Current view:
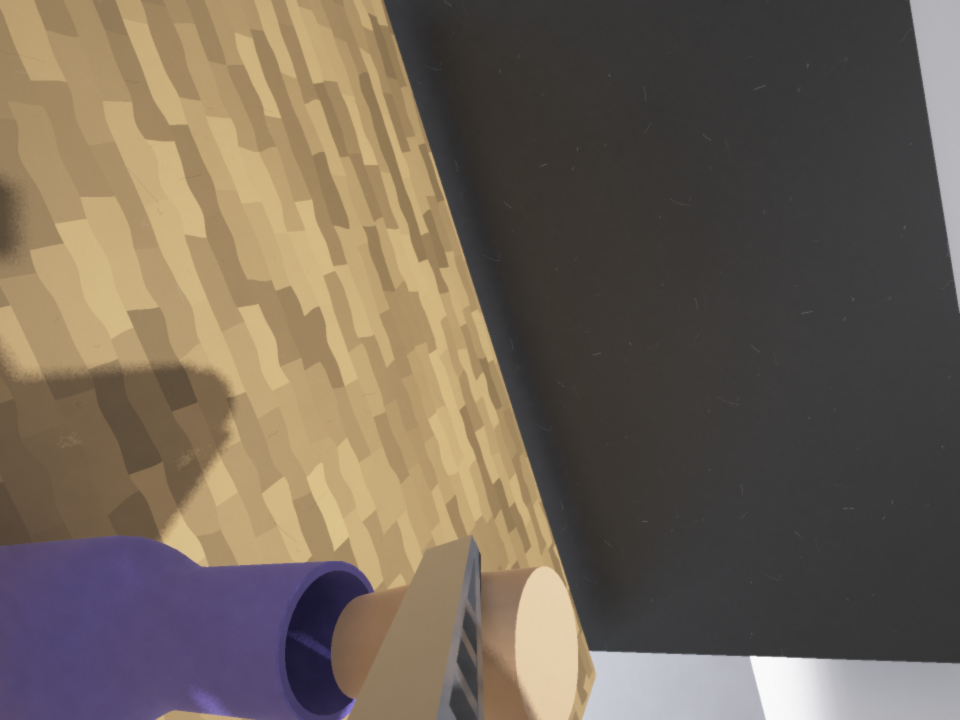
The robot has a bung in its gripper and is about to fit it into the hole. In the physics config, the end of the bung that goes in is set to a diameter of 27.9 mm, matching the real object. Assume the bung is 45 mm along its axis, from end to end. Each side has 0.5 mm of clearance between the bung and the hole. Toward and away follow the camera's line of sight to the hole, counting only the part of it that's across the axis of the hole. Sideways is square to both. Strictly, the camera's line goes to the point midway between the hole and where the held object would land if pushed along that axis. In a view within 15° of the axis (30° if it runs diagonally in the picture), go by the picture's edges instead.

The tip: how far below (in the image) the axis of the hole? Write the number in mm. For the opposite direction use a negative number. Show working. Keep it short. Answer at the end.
Tip at [363, 645], hole at [335, 639]
Gap along the axis ≈ 3.3 mm
Pushed straight in, it lands at [352, 645]
Its miss has a component of 4.6 px down in the image
Scale that way ≈ 4.98 px/mm
Offset = 4.6 / 4.98 = 0.9 mm
=> 0.9
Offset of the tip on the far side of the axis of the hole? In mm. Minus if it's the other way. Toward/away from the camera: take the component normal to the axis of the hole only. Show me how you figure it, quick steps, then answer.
Tip at [363, 645], hole at [335, 639]
Gap along the axis ≈ 3.3 mm
Pushed straight in, it lands at [352, 645]
Its miss has a component of 17.4 px farther from the camera
Scale that way ≈ 3.03 px/mm
Offset = 17.4 / 3.03 = 5.7 mm
=> 5.7
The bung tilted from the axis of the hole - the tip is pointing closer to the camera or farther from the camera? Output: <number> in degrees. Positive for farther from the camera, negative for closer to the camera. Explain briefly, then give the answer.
If it were straight, the bung would be seen about 50° from end-on
It's seen about 51° from end-on
Its tail end leans 51 - 50 = 1° farther from the camera, so its tip points closer to the camera
=> -1
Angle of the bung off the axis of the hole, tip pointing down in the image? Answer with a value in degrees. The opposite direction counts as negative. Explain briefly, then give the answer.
Tip at [363, 645]
30 mm back along its center line: [481, 646]
If it were straight, that would be at [480, 649]
The difference has a component of 2.7 px up in the image
At about 5.49 px/mm, that's 2.7 / 5.49 = 0.5 mm
Its tail end leans asin(0.5 / 30) = 1° that way, so its tip points down in the image
=> 1
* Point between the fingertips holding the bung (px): [482, 613]
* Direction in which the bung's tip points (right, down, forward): [-0.87, 0.19, 0.45]
